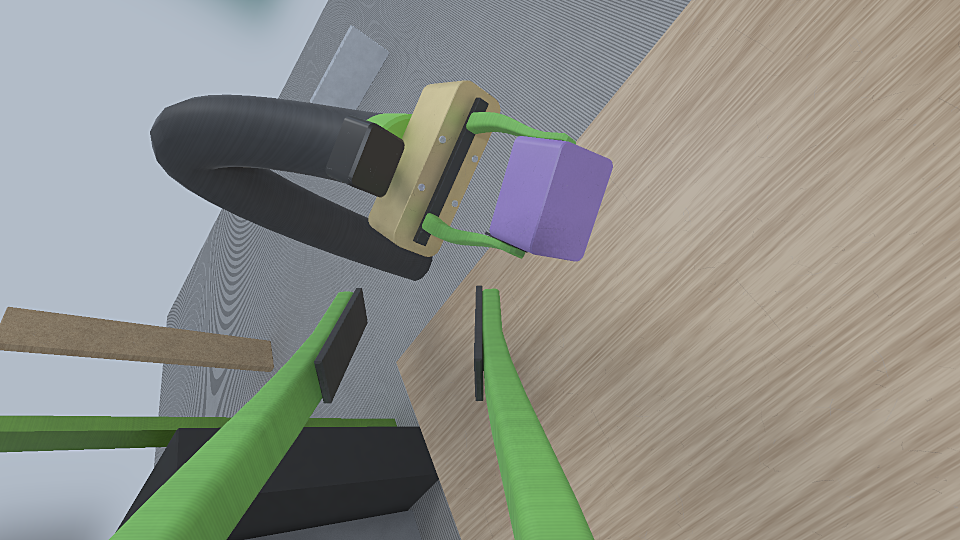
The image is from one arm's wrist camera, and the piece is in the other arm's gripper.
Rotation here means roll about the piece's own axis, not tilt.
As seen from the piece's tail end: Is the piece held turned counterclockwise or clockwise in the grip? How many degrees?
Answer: Clockwise, 11.1 deg
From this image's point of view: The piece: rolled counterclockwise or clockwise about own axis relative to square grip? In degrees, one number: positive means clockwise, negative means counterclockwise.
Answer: -11.1
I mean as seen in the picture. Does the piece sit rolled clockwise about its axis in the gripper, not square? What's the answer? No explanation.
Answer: No
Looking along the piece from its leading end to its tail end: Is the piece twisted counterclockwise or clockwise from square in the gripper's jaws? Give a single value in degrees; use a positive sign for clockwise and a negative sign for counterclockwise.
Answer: -11.1
